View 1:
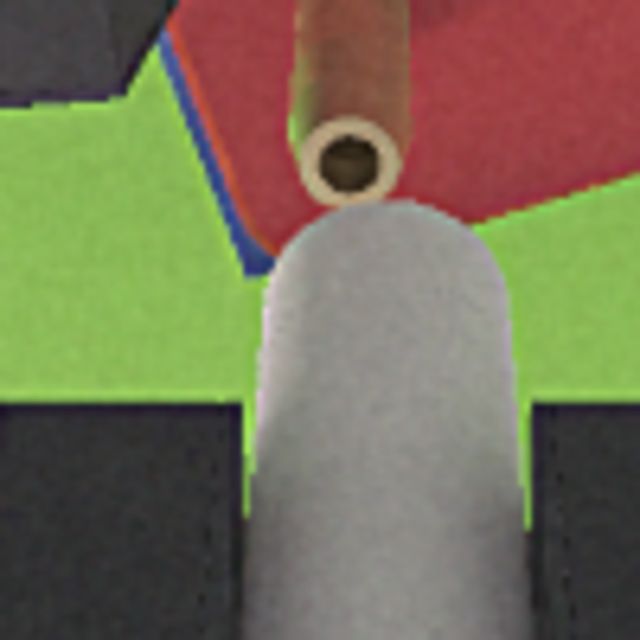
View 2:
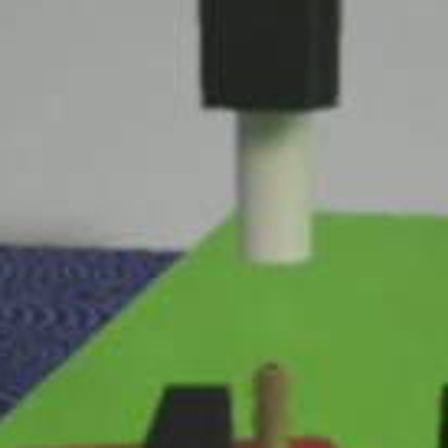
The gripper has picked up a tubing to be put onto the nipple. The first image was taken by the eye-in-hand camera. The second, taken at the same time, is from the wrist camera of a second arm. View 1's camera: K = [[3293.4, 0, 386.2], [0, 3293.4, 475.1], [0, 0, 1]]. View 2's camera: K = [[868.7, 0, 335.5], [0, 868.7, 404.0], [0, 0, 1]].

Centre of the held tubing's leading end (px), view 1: x=386, y=310
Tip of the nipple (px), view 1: x=349, y=164
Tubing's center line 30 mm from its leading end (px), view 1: x=386, y=599
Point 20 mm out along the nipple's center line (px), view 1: x=345, y=313
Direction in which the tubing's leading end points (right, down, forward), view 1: [0.00, -0.47, 0.88]
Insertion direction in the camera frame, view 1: [0.00, -0.47, 0.88]
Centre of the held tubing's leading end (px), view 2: x=273, y=257
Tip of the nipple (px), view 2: x=270, y=366
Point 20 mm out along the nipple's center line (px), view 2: x=270, y=257
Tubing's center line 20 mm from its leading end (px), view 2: x=273, y=139
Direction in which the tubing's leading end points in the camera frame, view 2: [-0.03, 0.94, 0.35]
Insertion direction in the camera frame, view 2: [-0.03, 0.94, 0.35]
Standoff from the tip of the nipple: 19.6 mm
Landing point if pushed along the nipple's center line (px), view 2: x=273, y=362
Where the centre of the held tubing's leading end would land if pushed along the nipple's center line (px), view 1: x=386, y=165
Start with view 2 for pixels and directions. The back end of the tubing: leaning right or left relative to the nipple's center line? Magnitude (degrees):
0°
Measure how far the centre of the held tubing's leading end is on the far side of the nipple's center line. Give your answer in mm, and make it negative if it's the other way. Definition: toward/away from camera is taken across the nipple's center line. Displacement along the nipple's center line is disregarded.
2.1
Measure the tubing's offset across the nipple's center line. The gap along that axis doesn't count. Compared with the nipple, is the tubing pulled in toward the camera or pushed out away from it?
Pushed out
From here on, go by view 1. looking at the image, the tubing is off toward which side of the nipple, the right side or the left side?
the right side
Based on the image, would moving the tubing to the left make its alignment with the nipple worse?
No
